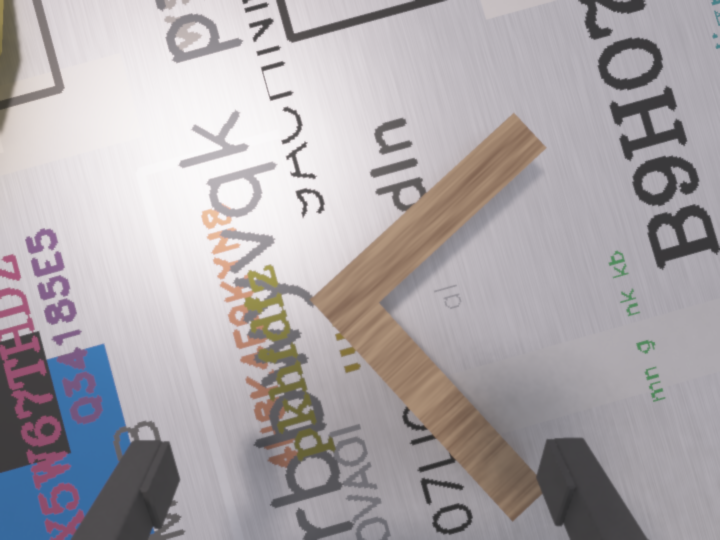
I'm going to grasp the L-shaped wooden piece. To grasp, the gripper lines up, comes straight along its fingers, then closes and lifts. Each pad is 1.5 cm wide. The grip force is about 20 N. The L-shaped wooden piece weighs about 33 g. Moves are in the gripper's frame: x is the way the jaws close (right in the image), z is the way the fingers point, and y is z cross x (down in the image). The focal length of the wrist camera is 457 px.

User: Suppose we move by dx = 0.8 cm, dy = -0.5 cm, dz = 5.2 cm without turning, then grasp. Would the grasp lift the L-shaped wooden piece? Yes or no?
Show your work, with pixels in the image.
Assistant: Open fingertips: (244, 330) and (514, 329)
Their height above the table: 1.0 cm
Way in: clear.
The fingers overlap it by 1.3 cm from their tips.
Width at the pads: 3.9 cm
Once gripped, the pads press on it head-on.
Weight: about 33 g
Center of mass: (432, 309)
The pads can hold that.
Answer: Yes
